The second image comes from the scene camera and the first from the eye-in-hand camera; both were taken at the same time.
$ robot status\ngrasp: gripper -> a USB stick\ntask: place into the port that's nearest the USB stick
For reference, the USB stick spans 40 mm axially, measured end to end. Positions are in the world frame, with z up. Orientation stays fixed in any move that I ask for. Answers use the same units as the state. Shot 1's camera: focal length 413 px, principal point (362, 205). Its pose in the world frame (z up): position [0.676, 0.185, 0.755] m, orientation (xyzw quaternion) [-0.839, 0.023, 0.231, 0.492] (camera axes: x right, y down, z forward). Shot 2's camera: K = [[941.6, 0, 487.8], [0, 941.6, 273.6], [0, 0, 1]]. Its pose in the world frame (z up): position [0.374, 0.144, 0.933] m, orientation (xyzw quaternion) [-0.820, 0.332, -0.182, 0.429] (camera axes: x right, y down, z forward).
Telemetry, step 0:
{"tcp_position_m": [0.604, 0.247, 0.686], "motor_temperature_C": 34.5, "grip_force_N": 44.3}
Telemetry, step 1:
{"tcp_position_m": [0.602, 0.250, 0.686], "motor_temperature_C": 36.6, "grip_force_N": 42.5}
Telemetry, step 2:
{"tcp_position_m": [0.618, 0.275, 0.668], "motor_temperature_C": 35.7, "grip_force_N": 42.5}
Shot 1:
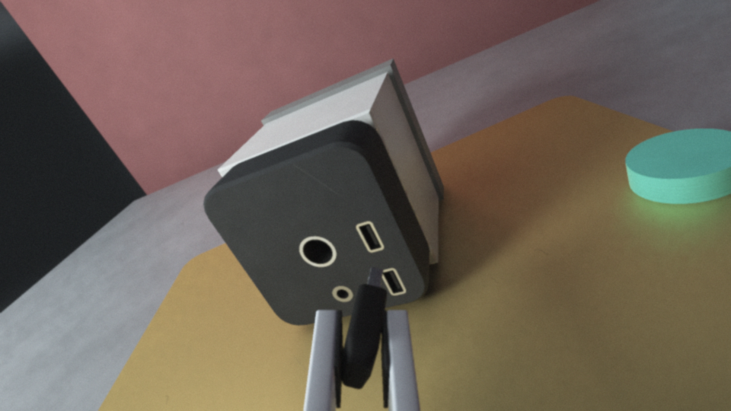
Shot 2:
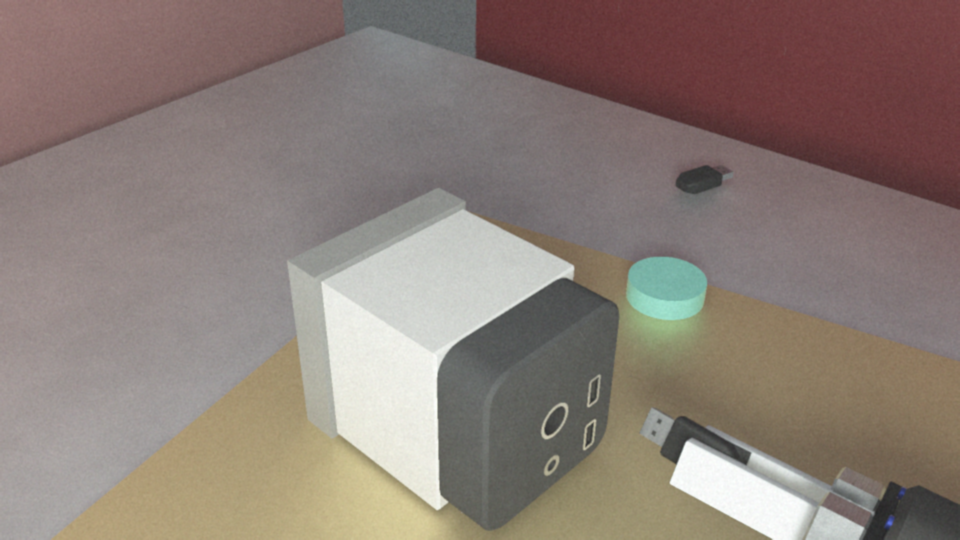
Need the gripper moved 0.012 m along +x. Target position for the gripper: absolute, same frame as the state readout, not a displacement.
[0.630, 0.275, 0.668]
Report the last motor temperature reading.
35.7 C
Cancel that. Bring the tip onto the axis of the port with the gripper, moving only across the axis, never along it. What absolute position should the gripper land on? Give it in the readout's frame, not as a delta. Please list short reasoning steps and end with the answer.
Now at [0.618, 0.275, 0.668]
Move by [-0.004, 0.000, 0.003]
x: 0.618 - 0.004 = 0.614
y: 0.275 + 0.000 = 0.275
z: 0.668 + 0.003 = 0.671
=> [0.614, 0.275, 0.671]
